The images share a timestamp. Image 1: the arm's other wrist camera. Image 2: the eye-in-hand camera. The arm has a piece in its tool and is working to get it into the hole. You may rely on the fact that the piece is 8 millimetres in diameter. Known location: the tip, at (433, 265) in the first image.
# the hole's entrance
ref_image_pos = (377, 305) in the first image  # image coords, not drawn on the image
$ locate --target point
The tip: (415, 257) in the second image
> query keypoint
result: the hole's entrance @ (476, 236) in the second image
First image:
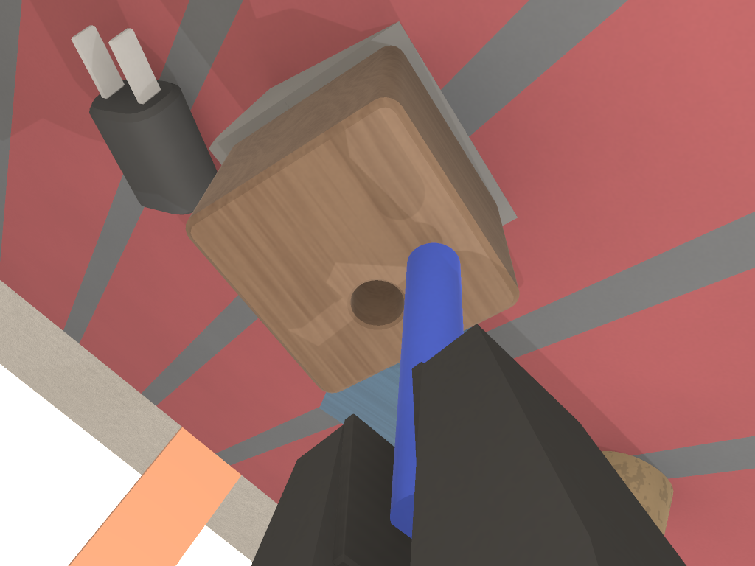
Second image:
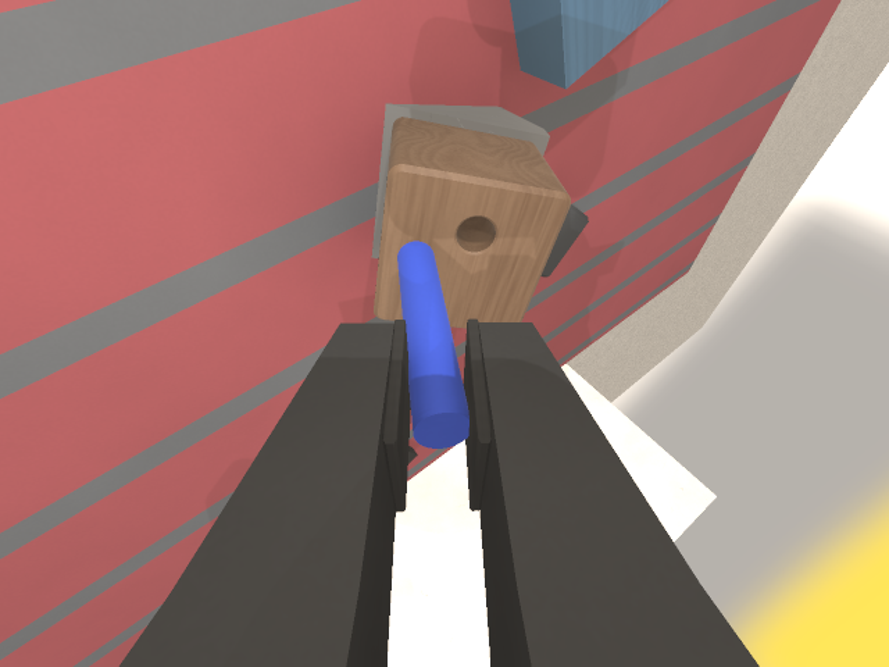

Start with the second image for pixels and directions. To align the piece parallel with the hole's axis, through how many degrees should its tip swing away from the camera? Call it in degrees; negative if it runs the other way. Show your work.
If it were straight, the piece would be seen about 32° from end-on
It's seen about 31° from end-on
Its tail end leans 32 - 31 = 1° nearer to the camera, so its tip points further from the camera
Final answer: -1
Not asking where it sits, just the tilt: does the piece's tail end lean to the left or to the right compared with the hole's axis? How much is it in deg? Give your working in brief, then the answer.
Tip at (415, 257)
30 mm back along its center line: (430, 353)
If it were straight, that would be at (418, 357)
The difference has a component of 13.0 px to the right
At about 6.14 px/mm, that's 13.0 / 6.14 = 2.1 mm
Its tail end leans asin(2.1 / 30) = 4° that way, so its tip points to the left
Final answer: 4° right
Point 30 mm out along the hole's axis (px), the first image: (368, 430)
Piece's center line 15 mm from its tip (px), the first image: (432, 327)
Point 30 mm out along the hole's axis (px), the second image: (497, 323)
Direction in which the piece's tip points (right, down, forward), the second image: [-0.13, -0.65, 0.75]
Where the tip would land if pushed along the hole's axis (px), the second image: (415, 244)
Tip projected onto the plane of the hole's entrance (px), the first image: (432, 248)
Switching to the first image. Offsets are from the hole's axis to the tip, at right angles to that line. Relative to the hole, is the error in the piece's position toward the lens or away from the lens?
Toward the lens
